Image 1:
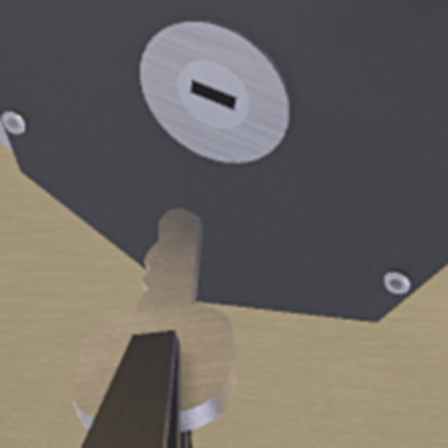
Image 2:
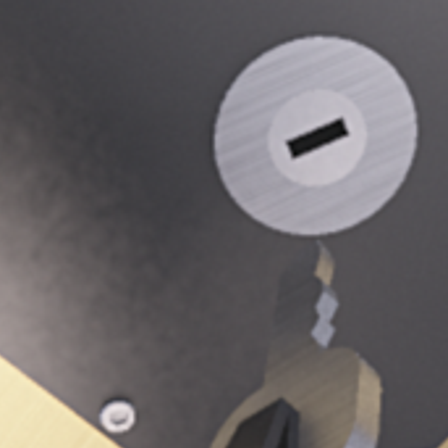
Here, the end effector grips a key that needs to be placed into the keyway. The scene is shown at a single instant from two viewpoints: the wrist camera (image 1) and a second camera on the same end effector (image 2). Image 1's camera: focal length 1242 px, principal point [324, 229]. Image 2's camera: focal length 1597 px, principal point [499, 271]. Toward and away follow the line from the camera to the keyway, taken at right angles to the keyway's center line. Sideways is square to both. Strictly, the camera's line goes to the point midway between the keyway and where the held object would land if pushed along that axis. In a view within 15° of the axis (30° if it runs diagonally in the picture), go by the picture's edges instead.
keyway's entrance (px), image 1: [213, 94]
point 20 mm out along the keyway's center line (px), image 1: [164, 155]
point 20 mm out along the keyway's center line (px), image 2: [351, 184]
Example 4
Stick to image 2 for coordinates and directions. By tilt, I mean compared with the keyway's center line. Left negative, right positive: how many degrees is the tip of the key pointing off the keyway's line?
17°
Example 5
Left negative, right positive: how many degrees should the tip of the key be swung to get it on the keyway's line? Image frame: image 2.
-17°
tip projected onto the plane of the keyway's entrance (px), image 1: [256, 109]
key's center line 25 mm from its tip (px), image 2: [298, 381]
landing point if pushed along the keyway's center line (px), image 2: [263, 165]
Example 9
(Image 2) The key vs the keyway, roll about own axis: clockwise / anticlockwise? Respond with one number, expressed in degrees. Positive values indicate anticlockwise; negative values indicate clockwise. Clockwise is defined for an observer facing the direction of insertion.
20
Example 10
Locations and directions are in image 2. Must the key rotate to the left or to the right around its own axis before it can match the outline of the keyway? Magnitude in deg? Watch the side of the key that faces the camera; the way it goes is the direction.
right, 20 deg
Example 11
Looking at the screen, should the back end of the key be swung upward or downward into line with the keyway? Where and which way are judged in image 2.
upward
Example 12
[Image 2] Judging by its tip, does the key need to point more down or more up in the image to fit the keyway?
down
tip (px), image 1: [176, 215]
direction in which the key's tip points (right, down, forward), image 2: [-0.02, -0.60, 0.80]
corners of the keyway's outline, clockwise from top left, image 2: [284, 141], [342, 116], [350, 135], [292, 160]
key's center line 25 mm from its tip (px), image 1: [163, 316]
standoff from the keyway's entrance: 32.9 mm
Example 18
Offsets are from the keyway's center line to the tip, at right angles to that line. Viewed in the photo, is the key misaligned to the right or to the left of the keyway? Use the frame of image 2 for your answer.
Left
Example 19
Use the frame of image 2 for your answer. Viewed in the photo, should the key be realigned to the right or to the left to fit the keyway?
Right
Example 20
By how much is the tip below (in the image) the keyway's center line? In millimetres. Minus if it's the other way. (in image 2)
3.3
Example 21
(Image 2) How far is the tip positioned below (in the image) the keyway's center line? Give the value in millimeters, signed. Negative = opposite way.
3.3
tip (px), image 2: [314, 250]
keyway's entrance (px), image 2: [317, 138]
